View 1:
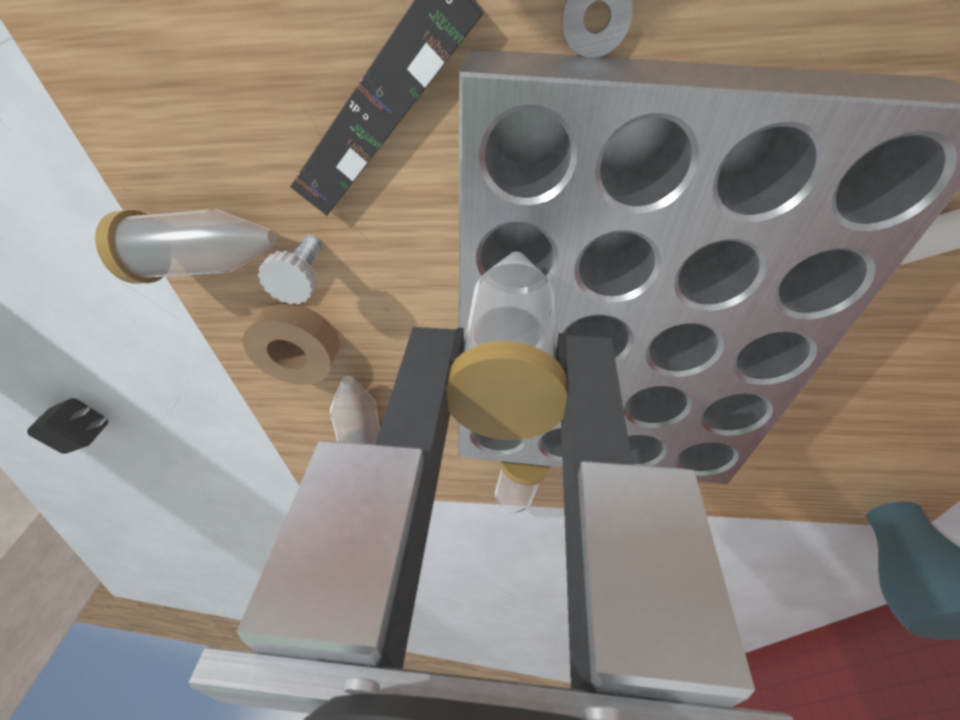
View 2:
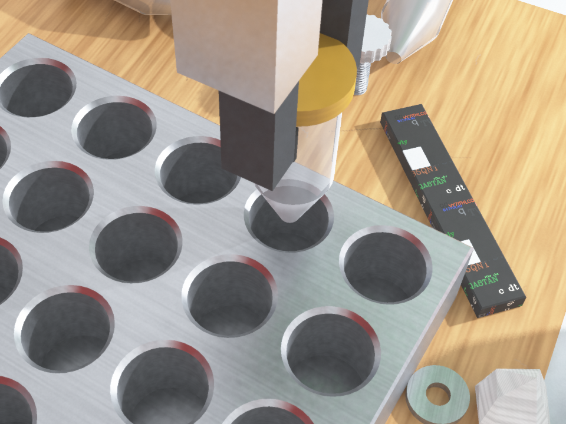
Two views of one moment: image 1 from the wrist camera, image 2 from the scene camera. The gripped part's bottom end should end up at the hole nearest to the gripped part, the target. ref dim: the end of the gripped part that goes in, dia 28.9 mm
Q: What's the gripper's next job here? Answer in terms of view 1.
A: It's lined up and straight, so push it straight in.
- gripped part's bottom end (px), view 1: (516, 259)
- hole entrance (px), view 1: (516, 260)
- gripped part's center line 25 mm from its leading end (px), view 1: (513, 296)
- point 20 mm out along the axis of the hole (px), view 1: (514, 288)
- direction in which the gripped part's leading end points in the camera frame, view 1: [0.10, -0.69, 0.72]
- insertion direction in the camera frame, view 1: [0.10, -0.69, 0.72]
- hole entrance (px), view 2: (288, 214)
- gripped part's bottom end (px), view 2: (289, 214)
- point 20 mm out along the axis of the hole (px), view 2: (291, 181)
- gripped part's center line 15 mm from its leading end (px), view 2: (291, 190)
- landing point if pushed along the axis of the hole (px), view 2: (289, 214)
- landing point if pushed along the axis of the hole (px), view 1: (516, 259)
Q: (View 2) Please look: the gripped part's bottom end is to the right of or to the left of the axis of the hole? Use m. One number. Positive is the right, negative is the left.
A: 0.0002
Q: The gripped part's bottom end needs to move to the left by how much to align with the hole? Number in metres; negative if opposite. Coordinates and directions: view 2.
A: 0.0002
